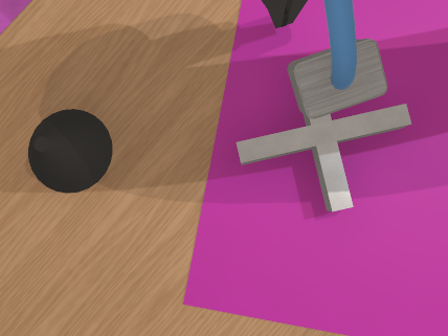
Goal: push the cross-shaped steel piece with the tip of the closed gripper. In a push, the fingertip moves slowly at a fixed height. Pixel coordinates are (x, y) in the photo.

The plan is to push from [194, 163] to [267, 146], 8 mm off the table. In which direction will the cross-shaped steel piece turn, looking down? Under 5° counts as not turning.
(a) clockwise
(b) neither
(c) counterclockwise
b
